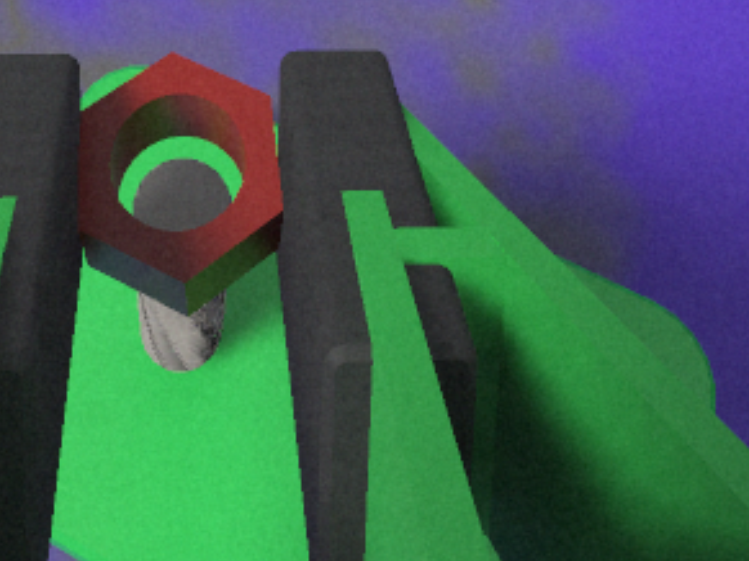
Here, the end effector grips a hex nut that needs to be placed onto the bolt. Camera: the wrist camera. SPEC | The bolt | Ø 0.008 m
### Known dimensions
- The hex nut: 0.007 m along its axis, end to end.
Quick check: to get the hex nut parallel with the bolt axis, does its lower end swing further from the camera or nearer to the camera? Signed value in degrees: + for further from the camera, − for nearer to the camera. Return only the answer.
+1
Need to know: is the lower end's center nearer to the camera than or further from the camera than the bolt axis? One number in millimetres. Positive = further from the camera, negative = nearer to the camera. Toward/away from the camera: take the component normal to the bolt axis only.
-3.4
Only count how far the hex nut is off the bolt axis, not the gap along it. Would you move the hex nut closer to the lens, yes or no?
No
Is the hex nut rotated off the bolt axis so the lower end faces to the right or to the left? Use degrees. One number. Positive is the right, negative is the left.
+2
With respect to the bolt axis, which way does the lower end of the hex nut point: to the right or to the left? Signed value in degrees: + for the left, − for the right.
-2
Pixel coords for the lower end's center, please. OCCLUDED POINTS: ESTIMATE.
(181, 200)
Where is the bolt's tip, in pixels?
(182, 207)
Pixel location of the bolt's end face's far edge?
(182, 156)
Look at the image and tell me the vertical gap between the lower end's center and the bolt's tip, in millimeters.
11.1
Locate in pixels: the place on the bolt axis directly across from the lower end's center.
(183, 150)
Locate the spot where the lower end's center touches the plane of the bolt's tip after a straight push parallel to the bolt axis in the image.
(181, 254)
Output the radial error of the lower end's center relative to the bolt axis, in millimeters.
3.4
